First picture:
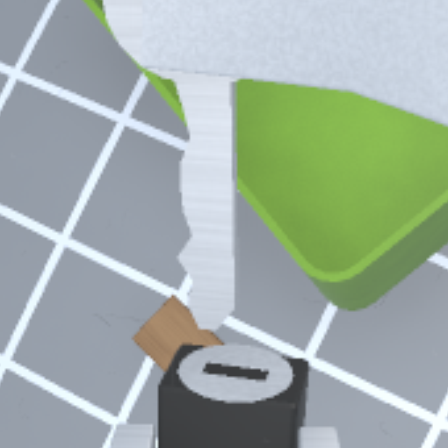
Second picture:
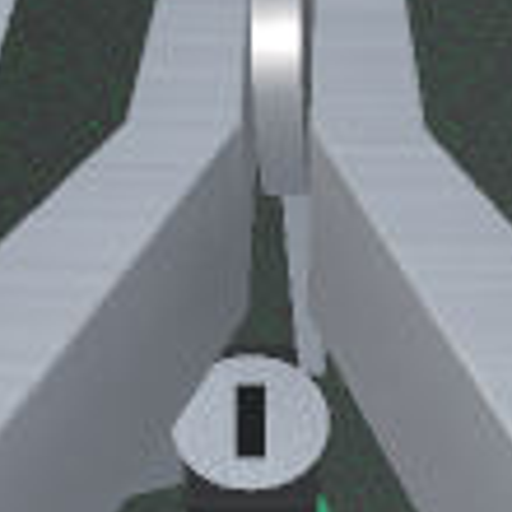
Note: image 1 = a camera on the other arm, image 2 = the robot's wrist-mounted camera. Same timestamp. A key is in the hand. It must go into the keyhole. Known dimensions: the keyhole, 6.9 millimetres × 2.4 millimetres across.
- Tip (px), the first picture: (209, 325)
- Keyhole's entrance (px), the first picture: (235, 372)
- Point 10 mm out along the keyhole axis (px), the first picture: (239, 287)
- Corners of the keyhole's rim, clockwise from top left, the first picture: (206, 362), (269, 370), (265, 381), (201, 373)
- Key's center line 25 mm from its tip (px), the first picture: (203, 108)
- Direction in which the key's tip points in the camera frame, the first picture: [0.02, 0.90, 0.45]
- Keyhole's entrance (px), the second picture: (250, 421)
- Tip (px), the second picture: (313, 361)
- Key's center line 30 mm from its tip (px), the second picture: (293, 116)
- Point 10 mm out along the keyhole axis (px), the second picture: (247, 358)
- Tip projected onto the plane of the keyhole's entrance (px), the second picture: (313, 377)
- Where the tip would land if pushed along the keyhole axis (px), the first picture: (208, 345)

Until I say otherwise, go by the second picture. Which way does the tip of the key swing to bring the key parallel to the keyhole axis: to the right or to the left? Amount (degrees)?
Left, 3.1°

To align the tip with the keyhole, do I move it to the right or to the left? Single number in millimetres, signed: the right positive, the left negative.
-5

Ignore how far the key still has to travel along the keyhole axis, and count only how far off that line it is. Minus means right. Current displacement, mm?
-5 mm

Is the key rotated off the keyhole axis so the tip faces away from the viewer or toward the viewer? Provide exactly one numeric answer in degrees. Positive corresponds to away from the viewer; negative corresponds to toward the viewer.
-2.5

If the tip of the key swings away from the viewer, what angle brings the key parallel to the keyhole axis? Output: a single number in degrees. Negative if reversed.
2.5

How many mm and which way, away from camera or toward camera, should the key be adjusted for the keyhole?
4 mm toward the camera.

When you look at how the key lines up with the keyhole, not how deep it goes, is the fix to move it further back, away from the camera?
No
